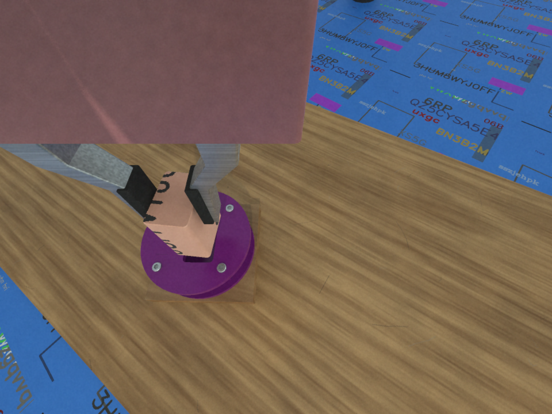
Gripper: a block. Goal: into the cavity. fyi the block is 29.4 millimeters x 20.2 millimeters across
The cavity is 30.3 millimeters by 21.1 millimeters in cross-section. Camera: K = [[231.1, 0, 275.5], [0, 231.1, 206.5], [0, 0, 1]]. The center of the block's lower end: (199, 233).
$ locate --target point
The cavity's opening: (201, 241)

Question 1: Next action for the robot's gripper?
Swing the block's top 3 deg left and 3 deg down in the image, pivoting on its lower end. Turn it 4 deg counterclockwise, as seen from its top. Shift the block 8 mm left and 4 mm up in the image. Then guide it straight in.
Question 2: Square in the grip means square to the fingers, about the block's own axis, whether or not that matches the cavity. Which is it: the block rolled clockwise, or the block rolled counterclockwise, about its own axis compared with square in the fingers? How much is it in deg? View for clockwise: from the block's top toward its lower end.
6 deg clockwise
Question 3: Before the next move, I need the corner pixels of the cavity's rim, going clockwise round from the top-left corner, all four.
(190, 221), (218, 221), (212, 262), (182, 262)
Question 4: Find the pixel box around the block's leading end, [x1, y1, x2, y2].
[176, 211, 220, 257]
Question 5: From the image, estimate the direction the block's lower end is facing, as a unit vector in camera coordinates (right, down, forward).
[0.00, 0.51, 0.86]
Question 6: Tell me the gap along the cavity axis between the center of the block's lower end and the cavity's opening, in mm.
24
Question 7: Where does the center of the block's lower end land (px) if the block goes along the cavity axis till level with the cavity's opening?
(211, 245)
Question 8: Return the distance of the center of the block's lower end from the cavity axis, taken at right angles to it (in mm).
9
